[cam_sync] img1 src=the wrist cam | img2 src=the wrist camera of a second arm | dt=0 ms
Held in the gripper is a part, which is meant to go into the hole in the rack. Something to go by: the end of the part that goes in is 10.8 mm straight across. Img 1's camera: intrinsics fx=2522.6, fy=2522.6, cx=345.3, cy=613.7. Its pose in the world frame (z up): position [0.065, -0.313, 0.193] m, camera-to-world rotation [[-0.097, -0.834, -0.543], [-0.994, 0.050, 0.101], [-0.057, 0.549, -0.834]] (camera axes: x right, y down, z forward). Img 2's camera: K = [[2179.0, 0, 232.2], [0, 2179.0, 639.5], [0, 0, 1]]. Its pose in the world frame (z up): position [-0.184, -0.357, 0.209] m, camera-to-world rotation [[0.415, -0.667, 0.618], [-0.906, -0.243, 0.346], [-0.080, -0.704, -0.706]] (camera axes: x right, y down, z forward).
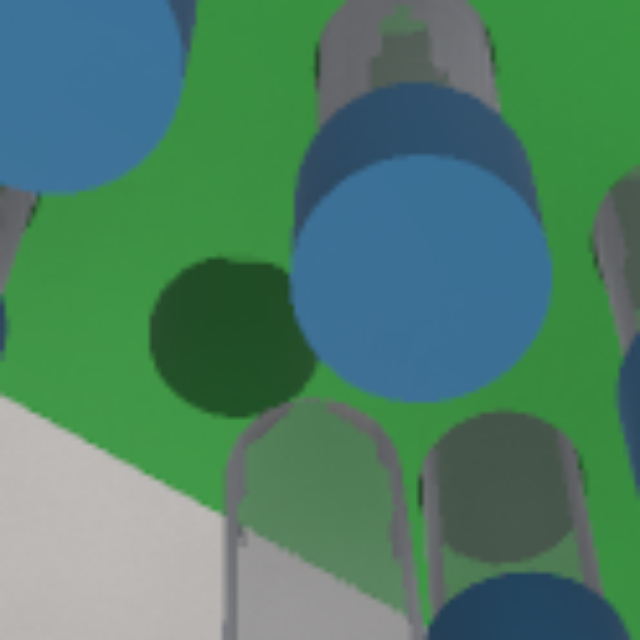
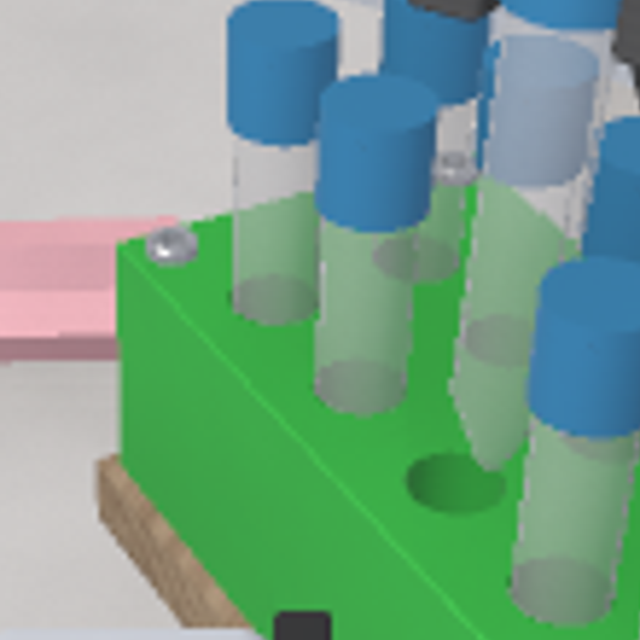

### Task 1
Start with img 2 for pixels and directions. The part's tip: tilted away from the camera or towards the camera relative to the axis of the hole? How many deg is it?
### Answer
away, 1°

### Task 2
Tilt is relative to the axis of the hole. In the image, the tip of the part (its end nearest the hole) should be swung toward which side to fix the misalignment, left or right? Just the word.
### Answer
right

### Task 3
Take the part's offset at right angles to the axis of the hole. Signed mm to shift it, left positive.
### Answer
3.5 mm

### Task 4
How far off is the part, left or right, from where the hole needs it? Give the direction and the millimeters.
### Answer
3.5 mm right

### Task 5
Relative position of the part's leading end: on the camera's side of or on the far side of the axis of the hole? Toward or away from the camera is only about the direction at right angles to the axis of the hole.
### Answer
camera's side

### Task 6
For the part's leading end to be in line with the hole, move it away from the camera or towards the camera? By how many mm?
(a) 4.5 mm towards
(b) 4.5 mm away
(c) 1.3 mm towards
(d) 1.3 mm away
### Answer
b

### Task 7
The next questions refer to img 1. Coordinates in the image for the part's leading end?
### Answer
(309, 417)

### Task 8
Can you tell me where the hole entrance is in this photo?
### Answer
(235, 337)

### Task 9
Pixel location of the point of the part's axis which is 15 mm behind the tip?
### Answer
(316, 519)

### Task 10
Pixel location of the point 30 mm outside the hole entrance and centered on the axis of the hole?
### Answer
(214, 540)

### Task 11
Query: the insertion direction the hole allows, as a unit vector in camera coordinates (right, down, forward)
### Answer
[0.00, -0.47, 0.88]

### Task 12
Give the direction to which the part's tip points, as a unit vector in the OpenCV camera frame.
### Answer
[-0.04, -0.47, 0.88]

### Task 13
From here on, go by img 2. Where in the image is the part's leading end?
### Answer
(489, 464)

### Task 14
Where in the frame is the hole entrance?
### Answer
(455, 482)

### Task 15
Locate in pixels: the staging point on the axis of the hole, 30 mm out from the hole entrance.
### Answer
(479, 254)

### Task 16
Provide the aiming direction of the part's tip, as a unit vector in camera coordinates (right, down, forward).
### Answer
[-0.05, 0.73, 0.68]

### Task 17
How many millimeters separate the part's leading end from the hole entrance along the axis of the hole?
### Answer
6.5 mm

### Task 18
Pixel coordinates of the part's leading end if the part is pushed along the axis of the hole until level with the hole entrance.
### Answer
(484, 510)

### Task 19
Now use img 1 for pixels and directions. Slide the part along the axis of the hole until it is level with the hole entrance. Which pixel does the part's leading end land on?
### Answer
(310, 377)
